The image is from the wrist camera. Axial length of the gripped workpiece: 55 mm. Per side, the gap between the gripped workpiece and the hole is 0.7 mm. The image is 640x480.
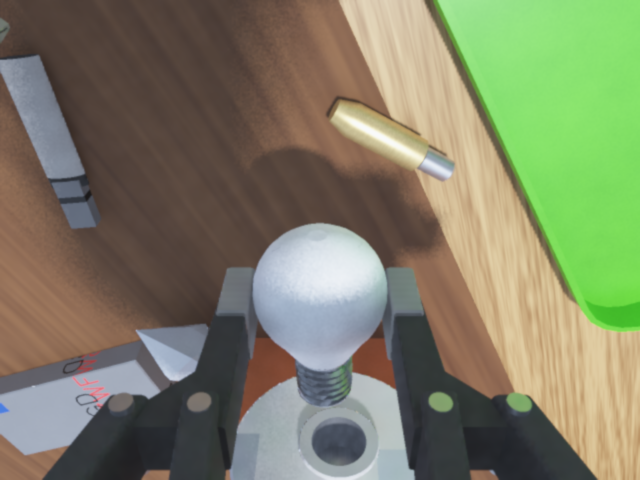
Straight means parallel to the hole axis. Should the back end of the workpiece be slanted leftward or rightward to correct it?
It should be slanted rightward.
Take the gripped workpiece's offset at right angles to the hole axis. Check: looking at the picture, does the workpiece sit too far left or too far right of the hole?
Too far left
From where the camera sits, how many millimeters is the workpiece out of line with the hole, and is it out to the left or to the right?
5 mm, to the left
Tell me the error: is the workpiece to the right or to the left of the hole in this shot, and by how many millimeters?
To the left, 5 millimeters
